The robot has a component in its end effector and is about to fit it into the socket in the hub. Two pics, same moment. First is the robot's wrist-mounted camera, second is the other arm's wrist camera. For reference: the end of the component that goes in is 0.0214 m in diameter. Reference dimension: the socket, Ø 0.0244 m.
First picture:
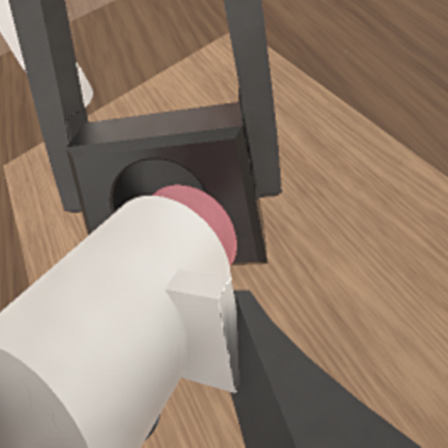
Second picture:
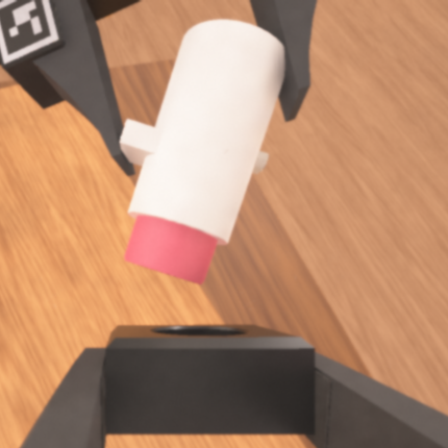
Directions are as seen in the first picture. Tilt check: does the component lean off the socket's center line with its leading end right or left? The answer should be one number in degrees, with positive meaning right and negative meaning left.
18
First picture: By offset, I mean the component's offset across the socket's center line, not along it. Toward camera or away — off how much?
5.2 mm toward the camera.
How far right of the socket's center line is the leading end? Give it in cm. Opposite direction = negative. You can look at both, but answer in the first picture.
0.83
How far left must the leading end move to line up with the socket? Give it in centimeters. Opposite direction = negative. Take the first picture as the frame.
0.83
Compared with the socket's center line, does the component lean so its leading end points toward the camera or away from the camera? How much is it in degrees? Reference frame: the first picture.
4° toward
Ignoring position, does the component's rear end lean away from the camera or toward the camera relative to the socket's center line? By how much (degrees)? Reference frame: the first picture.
4° away
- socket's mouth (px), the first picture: [158, 205]
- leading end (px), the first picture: [190, 229]
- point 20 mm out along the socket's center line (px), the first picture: [145, 252]
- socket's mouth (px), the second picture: [199, 330]
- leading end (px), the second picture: [162, 272]
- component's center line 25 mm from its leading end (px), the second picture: [193, 178]
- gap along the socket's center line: 1.51 cm
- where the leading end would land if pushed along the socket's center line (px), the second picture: [162, 331]
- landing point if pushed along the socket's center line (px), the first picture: [195, 196]
